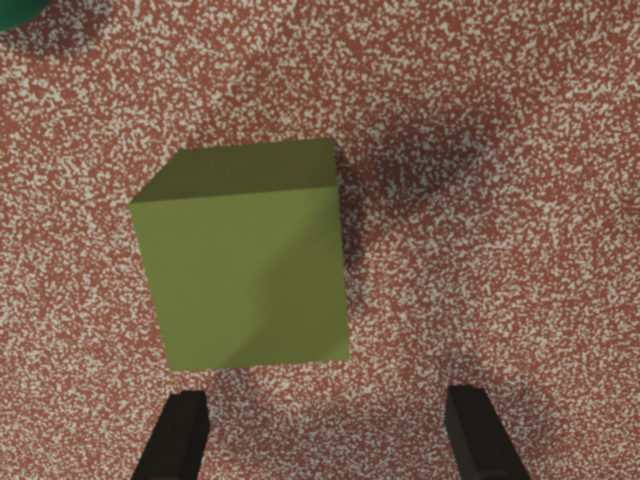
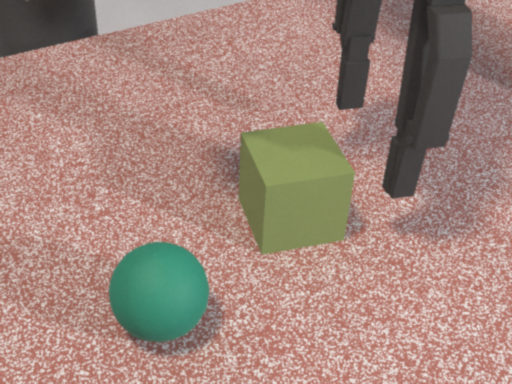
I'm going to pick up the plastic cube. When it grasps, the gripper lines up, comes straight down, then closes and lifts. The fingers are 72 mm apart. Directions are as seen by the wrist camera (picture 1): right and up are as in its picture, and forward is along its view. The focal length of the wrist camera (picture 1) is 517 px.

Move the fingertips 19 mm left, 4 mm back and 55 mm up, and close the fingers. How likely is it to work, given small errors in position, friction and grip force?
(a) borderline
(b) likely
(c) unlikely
b

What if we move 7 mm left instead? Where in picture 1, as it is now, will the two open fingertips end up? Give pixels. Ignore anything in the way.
[186, 409] and [423, 404]

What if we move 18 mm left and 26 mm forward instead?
[174, 385] and [378, 381]

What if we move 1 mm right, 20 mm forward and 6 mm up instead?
[222, 372] and [433, 368]

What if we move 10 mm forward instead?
[215, 397] and [437, 392]

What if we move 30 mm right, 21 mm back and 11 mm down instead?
[304, 475] and [579, 470]
